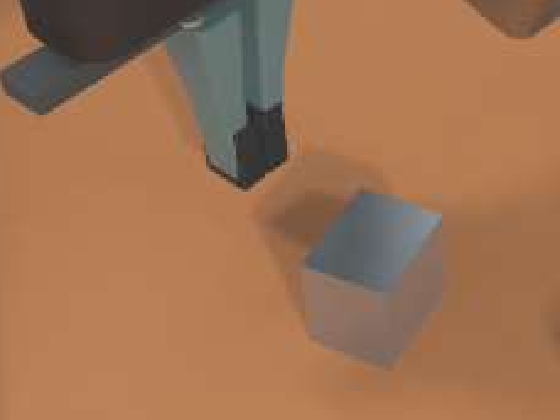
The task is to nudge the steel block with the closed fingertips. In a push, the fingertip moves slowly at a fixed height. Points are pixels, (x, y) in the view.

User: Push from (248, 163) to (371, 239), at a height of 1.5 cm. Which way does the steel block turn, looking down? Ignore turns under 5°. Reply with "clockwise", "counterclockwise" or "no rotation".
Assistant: clockwise
